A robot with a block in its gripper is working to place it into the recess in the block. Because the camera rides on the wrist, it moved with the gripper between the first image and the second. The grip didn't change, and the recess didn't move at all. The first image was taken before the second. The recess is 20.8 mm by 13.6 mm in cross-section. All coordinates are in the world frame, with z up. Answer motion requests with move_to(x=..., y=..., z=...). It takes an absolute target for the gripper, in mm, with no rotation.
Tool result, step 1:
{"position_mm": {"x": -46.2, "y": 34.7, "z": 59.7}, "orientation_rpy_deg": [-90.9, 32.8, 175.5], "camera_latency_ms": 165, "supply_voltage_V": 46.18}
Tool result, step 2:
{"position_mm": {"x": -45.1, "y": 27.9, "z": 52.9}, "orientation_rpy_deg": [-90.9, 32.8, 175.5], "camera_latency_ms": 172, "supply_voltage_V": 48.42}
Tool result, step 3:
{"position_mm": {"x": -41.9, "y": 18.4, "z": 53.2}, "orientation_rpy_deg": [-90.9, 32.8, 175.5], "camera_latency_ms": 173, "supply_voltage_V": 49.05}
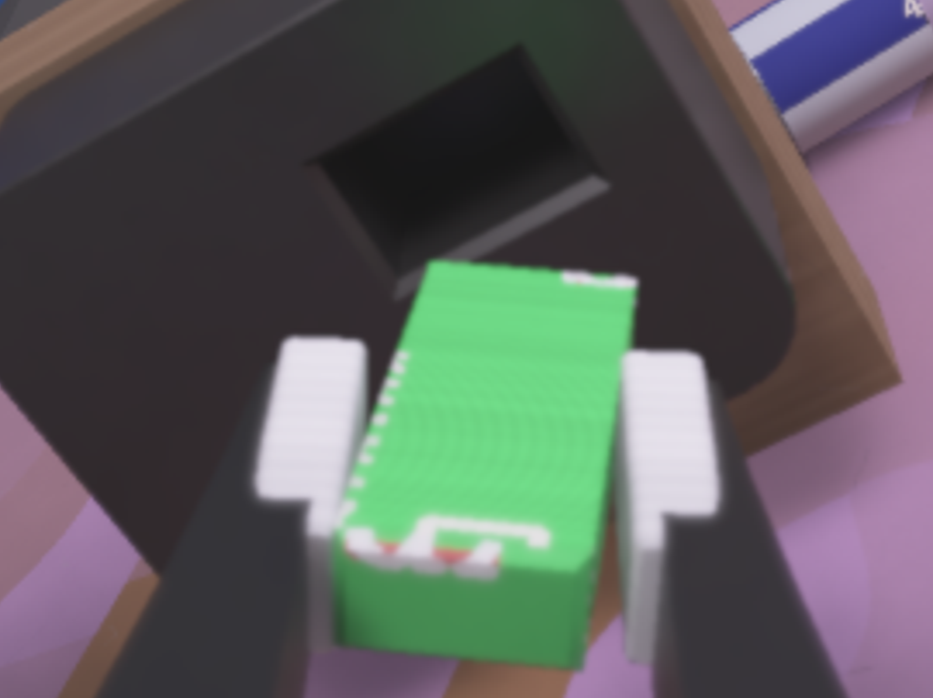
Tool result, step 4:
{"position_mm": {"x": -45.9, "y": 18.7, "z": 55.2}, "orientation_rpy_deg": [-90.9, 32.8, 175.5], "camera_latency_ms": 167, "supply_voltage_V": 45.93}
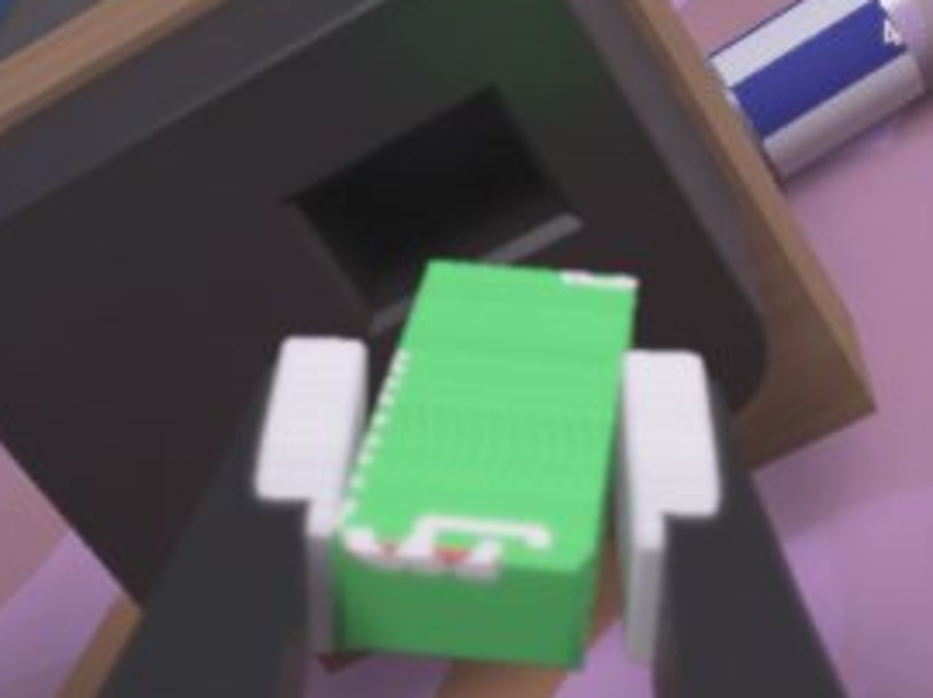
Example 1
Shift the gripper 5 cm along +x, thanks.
move_to(x=4.1, y=18.7, z=55.2)

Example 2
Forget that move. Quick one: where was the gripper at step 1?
{"x": -46.2, "y": 34.7, "z": 59.7}
